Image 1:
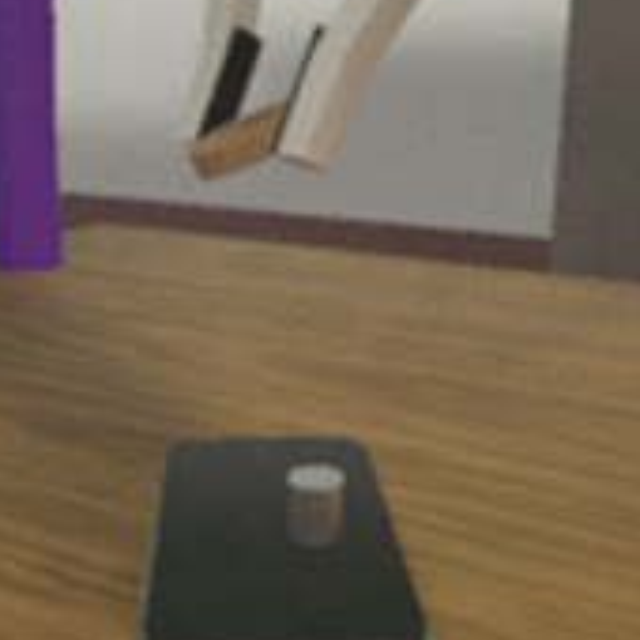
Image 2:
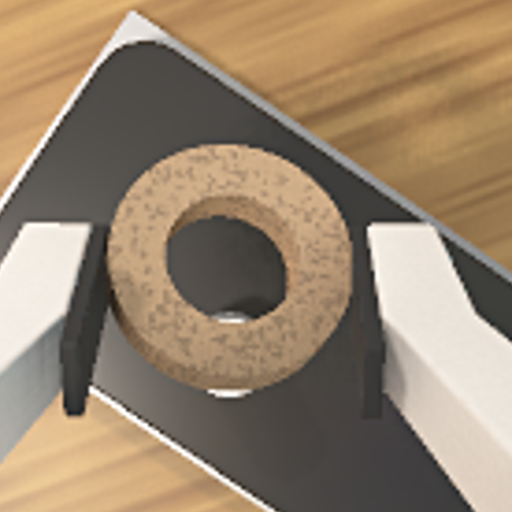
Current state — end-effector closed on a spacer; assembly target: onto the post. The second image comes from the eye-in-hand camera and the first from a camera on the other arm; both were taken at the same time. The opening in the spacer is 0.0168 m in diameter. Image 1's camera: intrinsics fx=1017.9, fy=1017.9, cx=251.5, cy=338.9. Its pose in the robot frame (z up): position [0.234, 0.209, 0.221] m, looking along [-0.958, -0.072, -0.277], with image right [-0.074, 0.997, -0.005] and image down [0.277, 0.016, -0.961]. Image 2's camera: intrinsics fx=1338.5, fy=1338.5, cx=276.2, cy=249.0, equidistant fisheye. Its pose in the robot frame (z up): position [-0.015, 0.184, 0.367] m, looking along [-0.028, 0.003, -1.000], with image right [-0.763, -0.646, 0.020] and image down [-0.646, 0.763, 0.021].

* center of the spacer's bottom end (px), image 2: (223, 276)
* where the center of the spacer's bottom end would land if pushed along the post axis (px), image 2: (232, 257)
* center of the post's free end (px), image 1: (315, 477)
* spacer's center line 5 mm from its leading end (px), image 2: (230, 262)

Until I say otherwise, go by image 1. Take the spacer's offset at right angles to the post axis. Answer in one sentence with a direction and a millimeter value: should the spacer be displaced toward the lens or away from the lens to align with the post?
It should be displaced 11 mm away from the lens.
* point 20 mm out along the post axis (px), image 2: (227, 368)

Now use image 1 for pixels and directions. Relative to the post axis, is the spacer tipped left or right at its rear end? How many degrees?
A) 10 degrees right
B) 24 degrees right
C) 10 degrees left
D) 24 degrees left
D
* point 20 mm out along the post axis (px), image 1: (316, 410)
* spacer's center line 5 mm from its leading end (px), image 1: (247, 133)
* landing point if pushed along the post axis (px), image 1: (257, 494)
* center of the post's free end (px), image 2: (228, 357)
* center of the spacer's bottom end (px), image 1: (255, 151)
